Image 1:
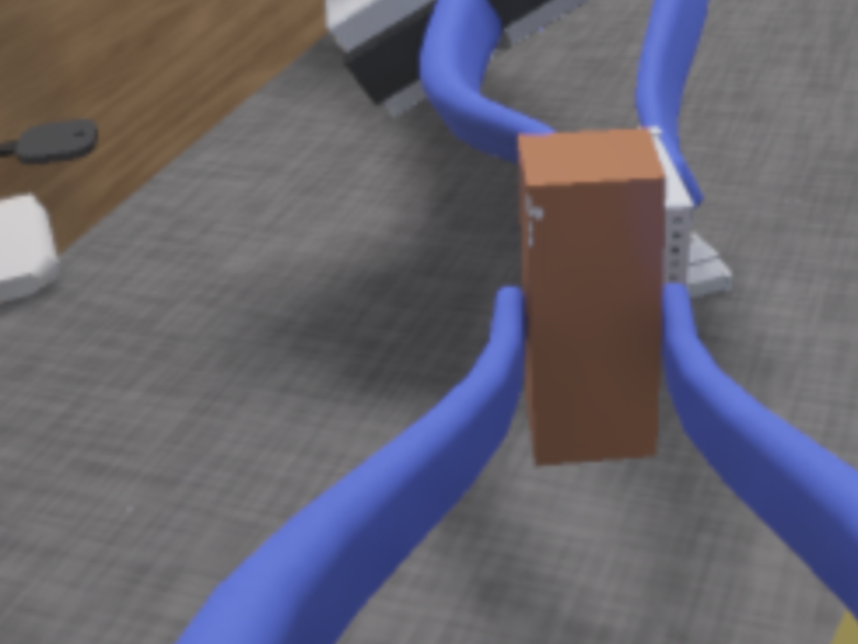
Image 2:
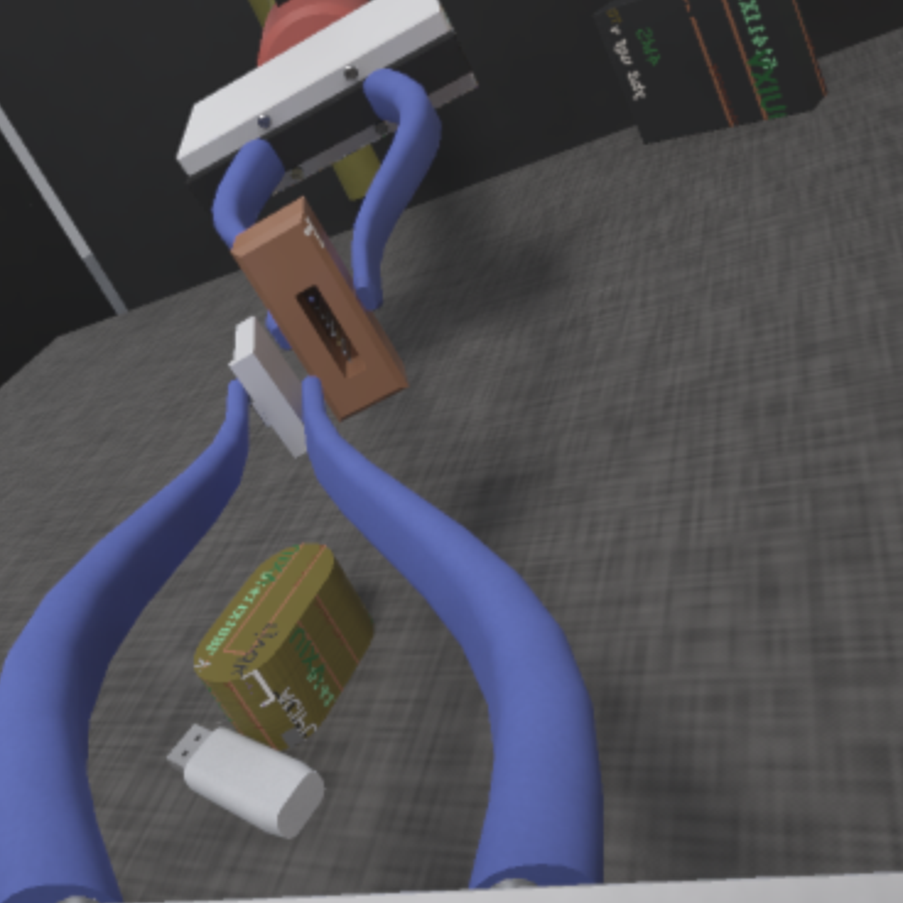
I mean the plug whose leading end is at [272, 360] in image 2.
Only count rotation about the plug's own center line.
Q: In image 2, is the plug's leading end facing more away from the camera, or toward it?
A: away
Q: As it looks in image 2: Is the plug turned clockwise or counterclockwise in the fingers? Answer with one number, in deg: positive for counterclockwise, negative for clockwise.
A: 30.5
